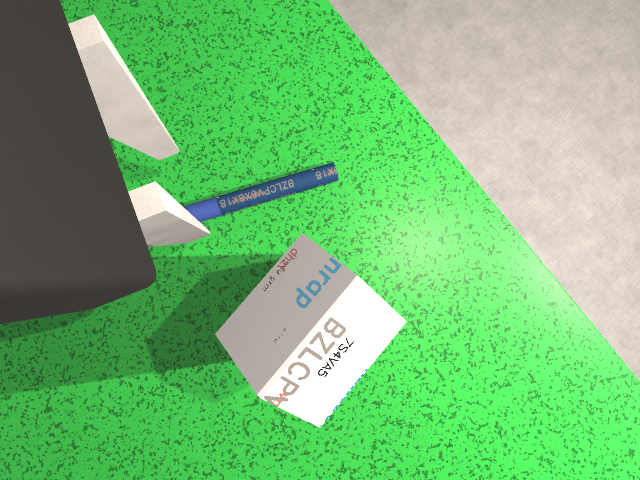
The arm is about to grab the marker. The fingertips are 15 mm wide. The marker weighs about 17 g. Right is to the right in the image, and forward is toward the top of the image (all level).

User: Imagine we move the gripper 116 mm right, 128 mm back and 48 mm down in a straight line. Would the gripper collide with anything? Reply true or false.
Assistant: true
